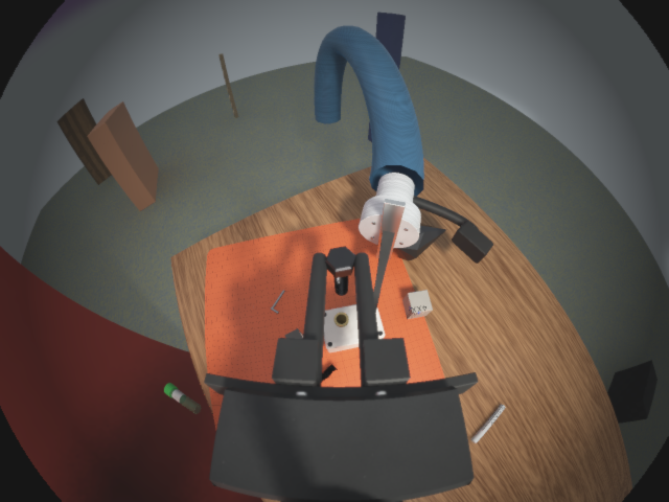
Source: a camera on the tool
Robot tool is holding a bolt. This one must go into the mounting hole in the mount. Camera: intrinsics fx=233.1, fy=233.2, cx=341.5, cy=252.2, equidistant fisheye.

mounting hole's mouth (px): (341, 319)
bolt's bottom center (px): (341, 289)
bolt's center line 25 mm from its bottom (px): (341, 277)
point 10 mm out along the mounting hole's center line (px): (341, 316)
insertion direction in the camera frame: [0.00, 0.52, 0.85]
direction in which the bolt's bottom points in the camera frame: [0.01, 0.54, 0.84]
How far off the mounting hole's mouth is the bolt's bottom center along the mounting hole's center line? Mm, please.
Hard to tell from this far: probably 71 to 99 mm. A closer look would help.
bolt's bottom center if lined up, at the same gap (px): (341, 296)
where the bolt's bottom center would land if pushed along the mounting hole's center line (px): (341, 314)
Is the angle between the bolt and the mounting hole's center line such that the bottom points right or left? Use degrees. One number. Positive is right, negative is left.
+0.8
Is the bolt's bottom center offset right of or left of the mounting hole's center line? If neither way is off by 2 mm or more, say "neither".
neither
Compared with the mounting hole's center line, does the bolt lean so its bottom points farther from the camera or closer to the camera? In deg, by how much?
1.4° closer
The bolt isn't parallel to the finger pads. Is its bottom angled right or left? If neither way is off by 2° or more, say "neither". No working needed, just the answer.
neither
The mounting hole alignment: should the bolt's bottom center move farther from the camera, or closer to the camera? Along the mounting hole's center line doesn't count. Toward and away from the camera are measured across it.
closer
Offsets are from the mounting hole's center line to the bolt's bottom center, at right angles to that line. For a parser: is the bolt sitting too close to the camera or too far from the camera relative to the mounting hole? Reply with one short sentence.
It is too far from the camera.
